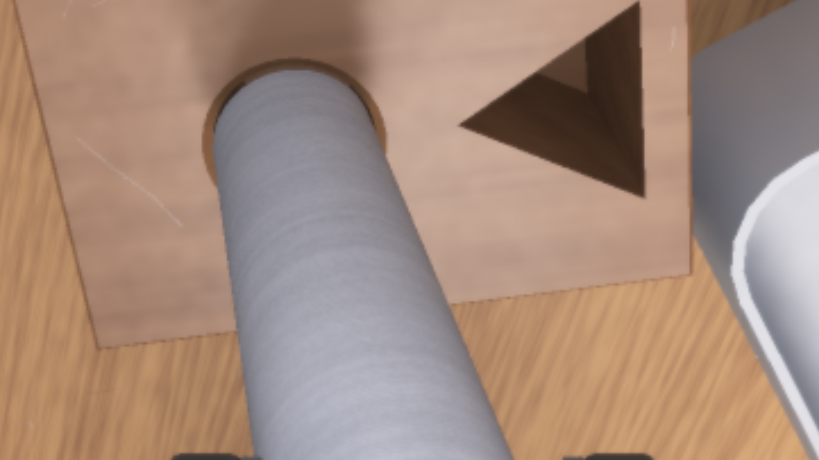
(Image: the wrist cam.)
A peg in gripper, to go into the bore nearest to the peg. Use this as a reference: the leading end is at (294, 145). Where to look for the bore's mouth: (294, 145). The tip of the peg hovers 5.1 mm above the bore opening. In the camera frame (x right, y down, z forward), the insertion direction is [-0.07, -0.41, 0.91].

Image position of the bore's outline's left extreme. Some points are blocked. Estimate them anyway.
(212, 142)

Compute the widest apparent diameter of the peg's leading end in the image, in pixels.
161

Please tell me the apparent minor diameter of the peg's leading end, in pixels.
145

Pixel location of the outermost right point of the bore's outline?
(376, 148)

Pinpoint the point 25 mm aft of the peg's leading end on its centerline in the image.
(310, 204)

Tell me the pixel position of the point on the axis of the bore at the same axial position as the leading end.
(294, 155)

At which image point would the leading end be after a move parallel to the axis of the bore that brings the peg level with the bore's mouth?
(294, 134)

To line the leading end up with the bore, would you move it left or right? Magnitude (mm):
0 mm

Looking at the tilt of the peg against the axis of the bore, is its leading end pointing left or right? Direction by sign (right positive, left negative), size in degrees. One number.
-7

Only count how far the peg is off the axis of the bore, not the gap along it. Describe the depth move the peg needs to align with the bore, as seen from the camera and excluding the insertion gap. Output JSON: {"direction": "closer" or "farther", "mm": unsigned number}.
{"direction": "farther", "mm": 2}

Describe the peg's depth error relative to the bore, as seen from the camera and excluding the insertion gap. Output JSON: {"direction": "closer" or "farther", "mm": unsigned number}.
{"direction": "closer", "mm": 2}

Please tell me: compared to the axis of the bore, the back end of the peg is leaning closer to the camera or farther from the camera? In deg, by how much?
1° farther
